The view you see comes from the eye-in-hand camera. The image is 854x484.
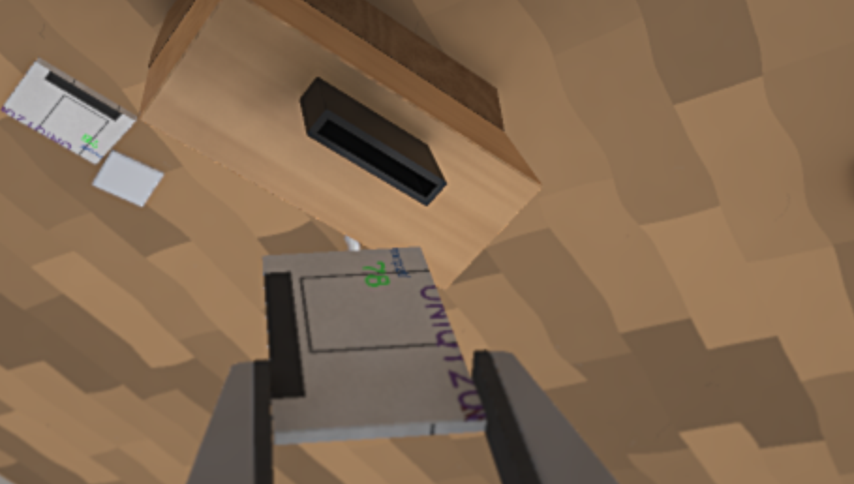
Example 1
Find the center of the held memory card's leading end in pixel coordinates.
(341, 256)

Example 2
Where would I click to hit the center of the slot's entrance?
(378, 159)

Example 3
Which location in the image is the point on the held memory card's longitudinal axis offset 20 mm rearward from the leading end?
(362, 353)

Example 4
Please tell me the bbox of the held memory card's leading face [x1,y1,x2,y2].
[262, 245, 420, 266]

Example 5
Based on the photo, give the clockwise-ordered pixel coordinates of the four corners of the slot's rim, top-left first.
(327, 118), (437, 185), (426, 198), (316, 132)

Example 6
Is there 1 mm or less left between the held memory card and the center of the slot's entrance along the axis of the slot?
no

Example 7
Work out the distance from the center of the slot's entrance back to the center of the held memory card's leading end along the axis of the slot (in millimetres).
23.9

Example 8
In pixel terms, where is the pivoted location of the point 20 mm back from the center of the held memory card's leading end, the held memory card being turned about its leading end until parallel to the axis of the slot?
(364, 355)

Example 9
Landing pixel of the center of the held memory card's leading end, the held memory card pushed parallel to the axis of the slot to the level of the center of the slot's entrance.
(321, 172)

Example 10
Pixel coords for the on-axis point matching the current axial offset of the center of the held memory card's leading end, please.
(408, 241)

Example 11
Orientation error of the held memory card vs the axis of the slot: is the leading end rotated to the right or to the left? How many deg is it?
0°

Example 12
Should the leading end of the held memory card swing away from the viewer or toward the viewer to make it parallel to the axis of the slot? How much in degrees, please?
1° toward

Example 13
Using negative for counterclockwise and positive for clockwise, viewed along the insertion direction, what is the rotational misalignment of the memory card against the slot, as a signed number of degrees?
-37°
